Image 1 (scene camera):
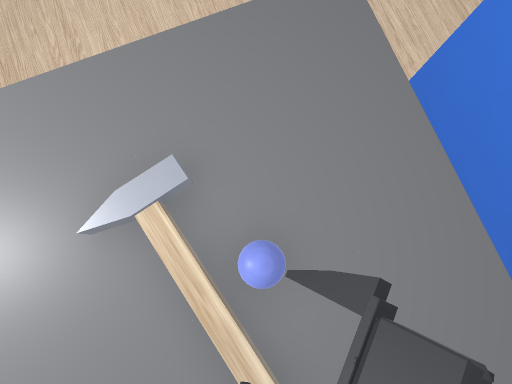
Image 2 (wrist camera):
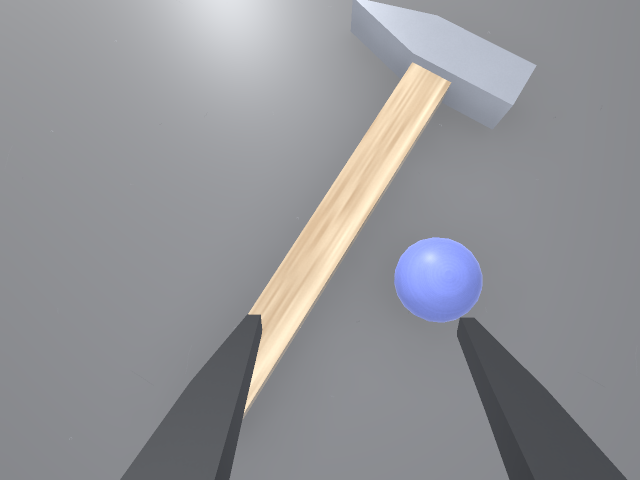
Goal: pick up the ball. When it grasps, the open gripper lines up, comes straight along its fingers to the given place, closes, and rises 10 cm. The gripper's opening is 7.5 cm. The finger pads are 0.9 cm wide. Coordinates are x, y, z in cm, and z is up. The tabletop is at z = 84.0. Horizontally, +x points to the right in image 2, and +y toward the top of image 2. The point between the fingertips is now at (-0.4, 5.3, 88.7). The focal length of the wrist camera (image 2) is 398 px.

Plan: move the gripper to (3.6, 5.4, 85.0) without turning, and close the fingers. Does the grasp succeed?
No
